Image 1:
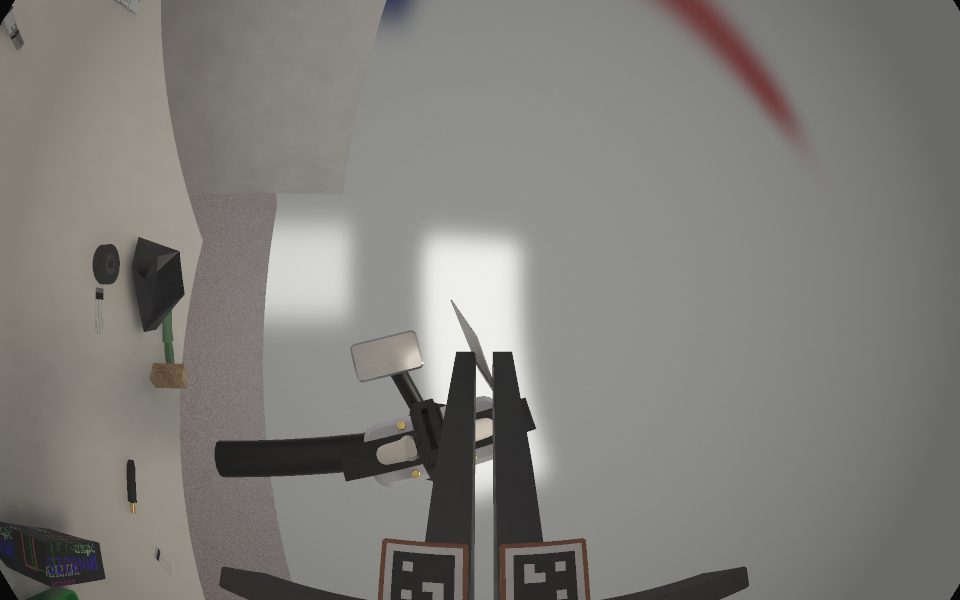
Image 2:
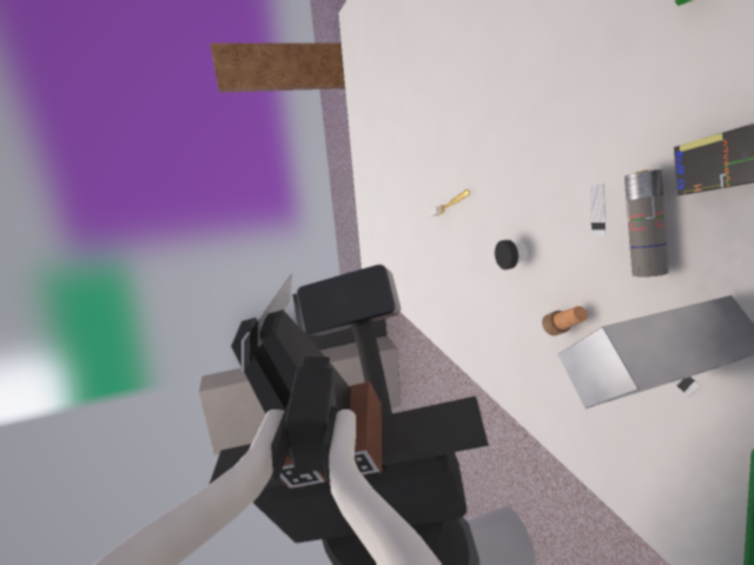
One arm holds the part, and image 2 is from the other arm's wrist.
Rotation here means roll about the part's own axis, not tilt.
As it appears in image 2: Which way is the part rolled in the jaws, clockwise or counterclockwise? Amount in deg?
Clockwise, 30 degrees
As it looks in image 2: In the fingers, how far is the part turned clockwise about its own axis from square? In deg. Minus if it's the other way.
30
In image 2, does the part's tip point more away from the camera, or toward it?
Toward
